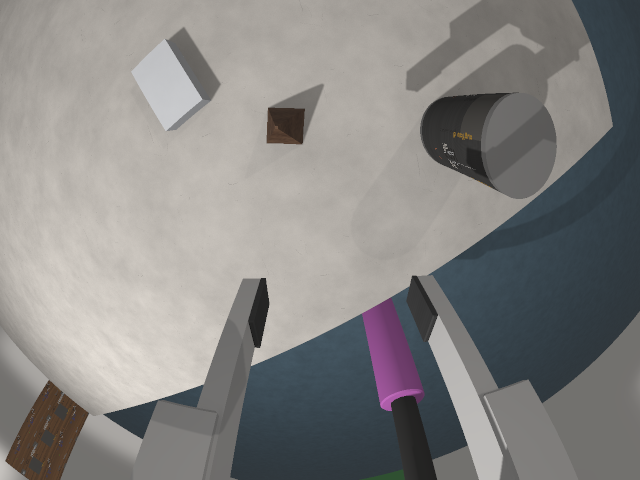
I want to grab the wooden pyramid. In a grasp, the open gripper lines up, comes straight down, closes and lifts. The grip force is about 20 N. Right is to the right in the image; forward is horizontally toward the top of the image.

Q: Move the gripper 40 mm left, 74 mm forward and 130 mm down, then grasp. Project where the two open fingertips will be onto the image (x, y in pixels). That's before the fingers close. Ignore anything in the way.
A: (242, 118) and (317, 115)

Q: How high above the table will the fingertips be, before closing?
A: 28 mm

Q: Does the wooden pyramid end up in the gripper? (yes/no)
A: yes

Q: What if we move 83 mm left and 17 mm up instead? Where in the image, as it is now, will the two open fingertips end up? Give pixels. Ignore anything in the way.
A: (106, 301) and (215, 314)

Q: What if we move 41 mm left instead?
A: (185, 287) and (318, 291)
